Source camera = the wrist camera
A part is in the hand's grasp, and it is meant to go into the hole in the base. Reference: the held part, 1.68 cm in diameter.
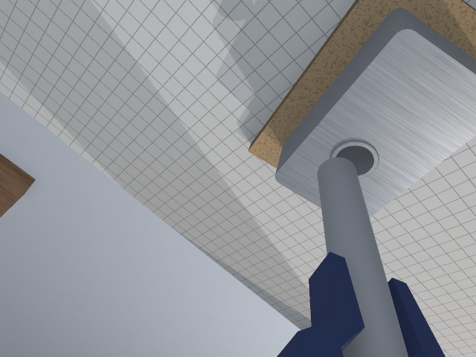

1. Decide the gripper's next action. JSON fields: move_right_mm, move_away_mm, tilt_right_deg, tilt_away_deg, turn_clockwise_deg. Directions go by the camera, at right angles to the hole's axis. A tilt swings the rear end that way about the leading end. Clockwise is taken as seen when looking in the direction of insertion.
{"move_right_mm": 8.0, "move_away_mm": 5.2, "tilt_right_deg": -8, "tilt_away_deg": 3, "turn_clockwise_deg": 0}
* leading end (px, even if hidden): (336, 171)
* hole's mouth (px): (354, 161)
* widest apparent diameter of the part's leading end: 33 px
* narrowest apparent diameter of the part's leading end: 26 px
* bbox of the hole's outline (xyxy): [335, 145, 374, 176]
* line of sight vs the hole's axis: 35 degrees
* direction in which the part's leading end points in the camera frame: [0.10, -0.57, 0.82]
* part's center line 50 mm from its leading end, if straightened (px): (331, 258)
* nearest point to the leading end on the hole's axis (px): (354, 181)
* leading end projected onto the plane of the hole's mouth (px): (337, 152)
